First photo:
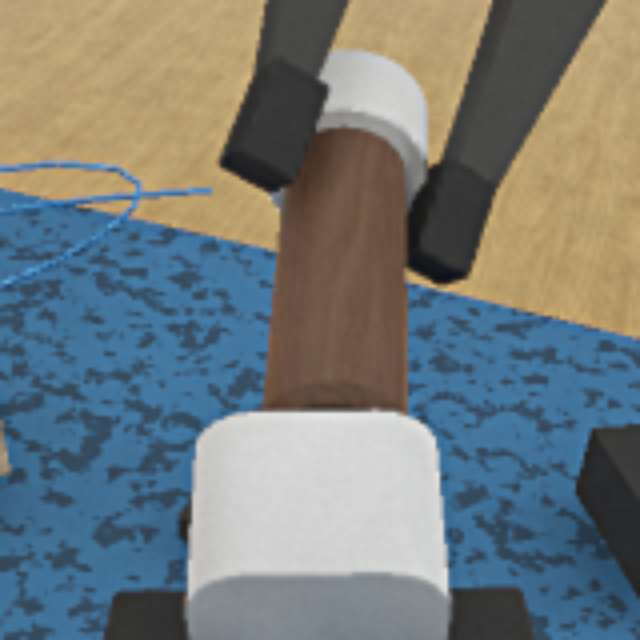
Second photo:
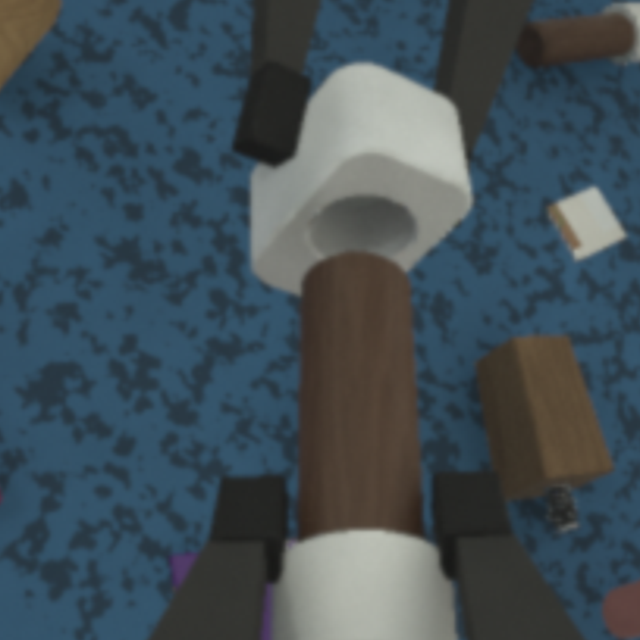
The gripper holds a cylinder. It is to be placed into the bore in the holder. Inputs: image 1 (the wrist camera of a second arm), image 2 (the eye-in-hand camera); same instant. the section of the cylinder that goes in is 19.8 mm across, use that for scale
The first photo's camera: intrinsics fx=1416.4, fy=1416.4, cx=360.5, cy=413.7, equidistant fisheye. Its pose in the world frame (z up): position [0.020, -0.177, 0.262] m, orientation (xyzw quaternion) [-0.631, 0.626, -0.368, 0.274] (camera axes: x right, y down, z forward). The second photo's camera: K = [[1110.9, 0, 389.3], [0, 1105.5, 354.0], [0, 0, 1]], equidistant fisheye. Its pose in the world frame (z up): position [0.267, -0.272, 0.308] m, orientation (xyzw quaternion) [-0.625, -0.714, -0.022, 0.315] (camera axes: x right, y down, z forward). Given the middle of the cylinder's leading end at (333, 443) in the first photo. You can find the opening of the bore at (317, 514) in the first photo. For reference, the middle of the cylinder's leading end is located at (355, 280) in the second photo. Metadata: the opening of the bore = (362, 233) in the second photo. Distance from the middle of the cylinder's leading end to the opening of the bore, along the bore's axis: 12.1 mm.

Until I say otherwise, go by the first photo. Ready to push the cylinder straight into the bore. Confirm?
No. Swing the cylinder's tail end 3 degrees left, pivoting on its tip. Shift the cylinder 2 mm left. Then slide it straight in.
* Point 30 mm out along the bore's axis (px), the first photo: (315, 346)
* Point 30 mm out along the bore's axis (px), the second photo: (373, 363)
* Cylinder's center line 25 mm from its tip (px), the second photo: (357, 393)
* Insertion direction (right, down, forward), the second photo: [-0.08, -0.81, 0.58]
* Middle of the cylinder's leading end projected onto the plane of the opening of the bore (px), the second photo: (351, 230)
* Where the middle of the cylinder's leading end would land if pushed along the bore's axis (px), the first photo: (334, 515)
